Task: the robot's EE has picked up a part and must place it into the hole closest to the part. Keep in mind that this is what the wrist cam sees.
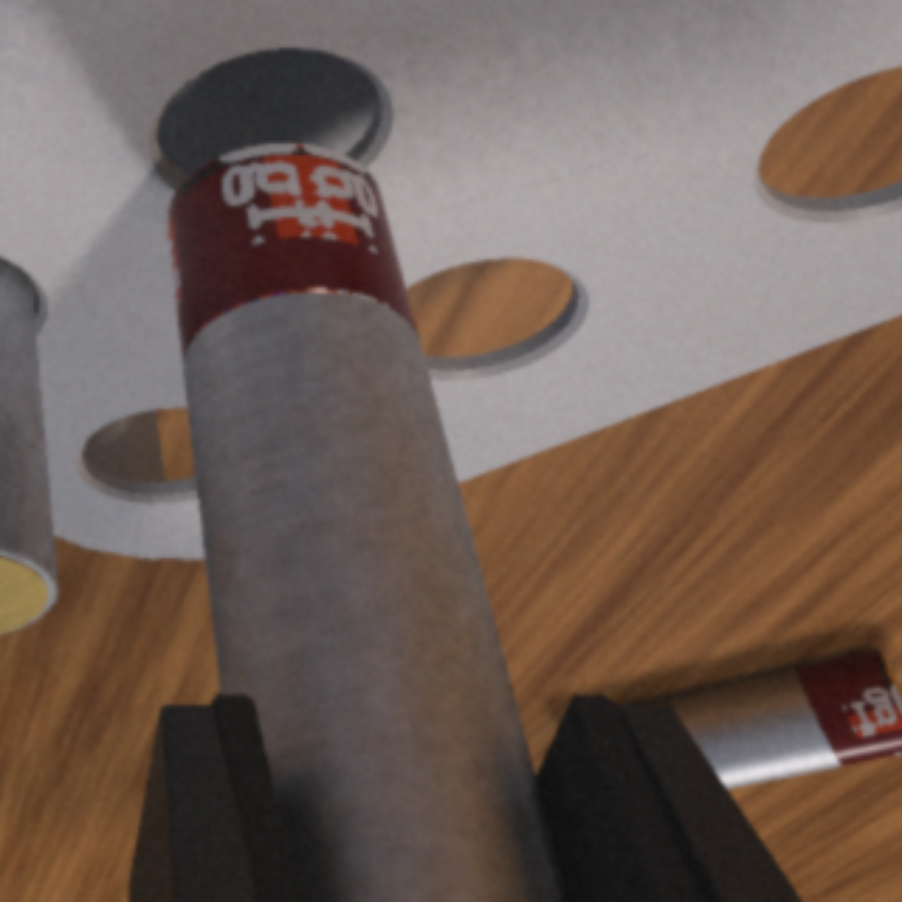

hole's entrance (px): (269, 134)
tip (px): (272, 211)
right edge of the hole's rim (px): (383, 108)
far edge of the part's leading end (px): (288, 274)
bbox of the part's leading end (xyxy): [166, 138, 380, 276]
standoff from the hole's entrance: 4.1 mm
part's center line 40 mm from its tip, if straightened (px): (434, 859)
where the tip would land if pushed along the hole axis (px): (260, 165)
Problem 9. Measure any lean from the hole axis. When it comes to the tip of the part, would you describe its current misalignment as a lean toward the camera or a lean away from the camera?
Away
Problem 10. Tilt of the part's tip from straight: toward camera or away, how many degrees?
Away, 2°
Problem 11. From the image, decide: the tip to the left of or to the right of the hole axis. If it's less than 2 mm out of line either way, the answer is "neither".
neither
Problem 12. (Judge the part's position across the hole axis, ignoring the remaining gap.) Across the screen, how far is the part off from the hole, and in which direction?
1.1 mm to the left
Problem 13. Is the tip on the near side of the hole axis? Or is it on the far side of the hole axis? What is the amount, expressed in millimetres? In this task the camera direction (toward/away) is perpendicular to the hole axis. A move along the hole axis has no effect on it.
far side, 3.0 mm
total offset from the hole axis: 3.2 mm
